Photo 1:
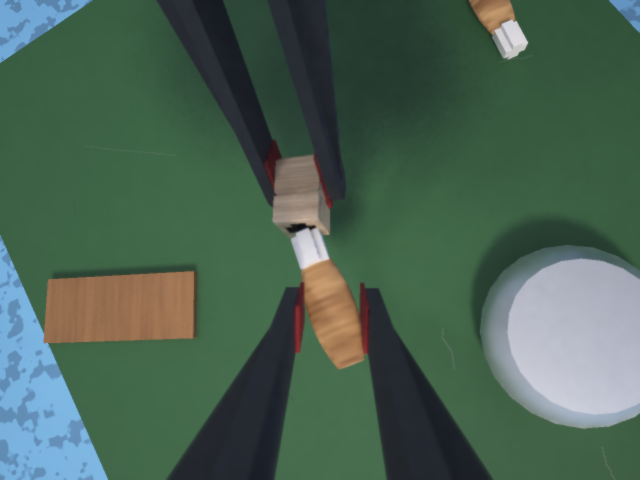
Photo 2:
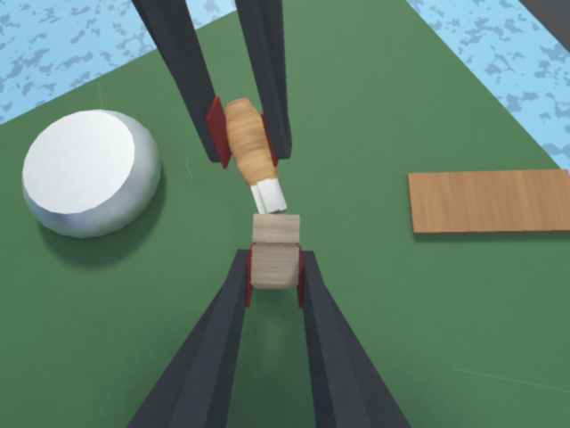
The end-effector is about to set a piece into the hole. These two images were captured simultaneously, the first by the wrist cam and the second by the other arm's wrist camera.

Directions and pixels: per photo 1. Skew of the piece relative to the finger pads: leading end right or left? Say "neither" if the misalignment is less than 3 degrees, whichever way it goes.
left
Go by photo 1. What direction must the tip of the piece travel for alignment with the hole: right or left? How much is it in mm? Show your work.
Leading end at (305,235), hole at (302,229)
Gap along the axis ≈ 1.7 mm
Pushed straight in, it lands at (305,230)
Its miss has a component of 3.9 px right
Scale that way ≈ 3.01 px/mm
Offset = 3.9 / 3.01 = 1.3 mm
=> left, 1.3 mm
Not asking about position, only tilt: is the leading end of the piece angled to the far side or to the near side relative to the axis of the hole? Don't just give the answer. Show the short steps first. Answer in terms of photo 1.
If it were straight, the piece would be seen about 70° from end-on
It's seen about 65° from end-on
Its tail end leans 70 - 65 = 5° to the near side, so its leading end points to the far side
=> far side
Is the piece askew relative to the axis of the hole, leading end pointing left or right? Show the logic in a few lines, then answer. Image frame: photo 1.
Leading end at (305,235)
30 mm back along its center line: (335,319)
If it were straight, that would be at (302,326)
The difference has a component of 32.1 px right
At about 3.24 px/mm, that's 32.1 / 3.24 = 9.9 mm
Its tail end leans asin(9.9 / 30) = 19° that way, so its leading end points left
=> left
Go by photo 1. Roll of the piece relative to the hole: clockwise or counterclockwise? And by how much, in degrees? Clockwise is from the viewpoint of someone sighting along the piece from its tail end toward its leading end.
clockwise, 1 degree
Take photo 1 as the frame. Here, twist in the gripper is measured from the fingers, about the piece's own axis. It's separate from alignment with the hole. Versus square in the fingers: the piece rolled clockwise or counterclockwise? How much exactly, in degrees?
counterclockwise, 13 degrees
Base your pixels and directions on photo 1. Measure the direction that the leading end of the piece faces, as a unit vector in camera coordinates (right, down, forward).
[-0.32, -0.87, 0.38]
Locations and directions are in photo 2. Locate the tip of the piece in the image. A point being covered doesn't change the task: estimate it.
(274,213)
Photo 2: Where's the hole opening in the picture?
(276,218)
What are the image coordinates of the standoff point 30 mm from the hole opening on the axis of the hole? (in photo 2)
(279,135)
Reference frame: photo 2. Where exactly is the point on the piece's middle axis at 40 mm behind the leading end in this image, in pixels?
(239,112)
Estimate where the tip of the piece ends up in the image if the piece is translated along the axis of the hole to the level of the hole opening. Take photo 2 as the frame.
(274,218)
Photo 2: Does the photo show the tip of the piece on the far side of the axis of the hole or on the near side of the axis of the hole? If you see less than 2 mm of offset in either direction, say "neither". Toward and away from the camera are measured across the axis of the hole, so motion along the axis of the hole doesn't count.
neither
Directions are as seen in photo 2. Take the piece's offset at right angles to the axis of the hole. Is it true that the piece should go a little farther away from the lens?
No
